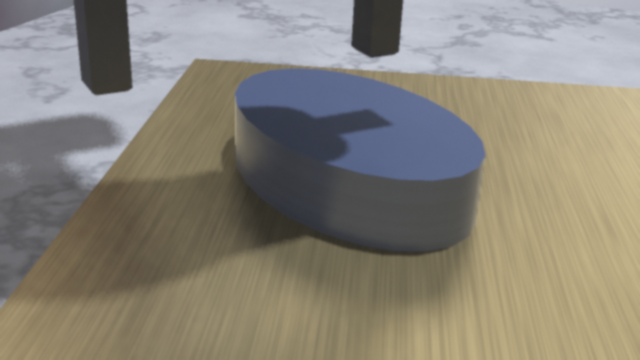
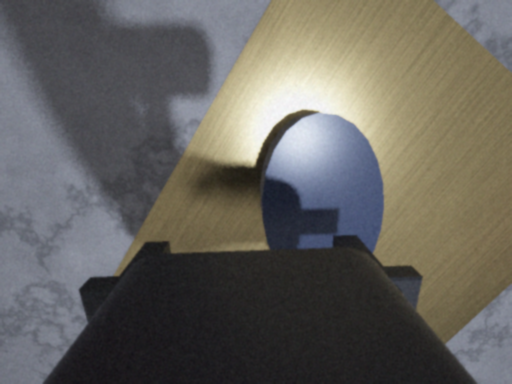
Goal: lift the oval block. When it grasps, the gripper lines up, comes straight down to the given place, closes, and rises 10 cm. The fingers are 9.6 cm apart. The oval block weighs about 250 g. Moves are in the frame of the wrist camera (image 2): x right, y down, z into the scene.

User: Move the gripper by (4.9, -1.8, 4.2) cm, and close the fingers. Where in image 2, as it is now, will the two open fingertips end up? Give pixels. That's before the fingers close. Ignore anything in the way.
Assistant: (253, 214) and (378, 211)

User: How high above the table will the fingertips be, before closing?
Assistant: 1.6 cm

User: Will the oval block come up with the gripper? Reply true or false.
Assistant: true

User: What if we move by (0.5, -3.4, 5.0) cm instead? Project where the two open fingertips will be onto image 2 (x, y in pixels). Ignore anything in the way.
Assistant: (198, 193) and (319, 189)

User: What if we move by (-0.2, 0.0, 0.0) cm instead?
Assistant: (167, 250) and (327, 245)

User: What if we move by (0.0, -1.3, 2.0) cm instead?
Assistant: (181, 225) and (322, 220)
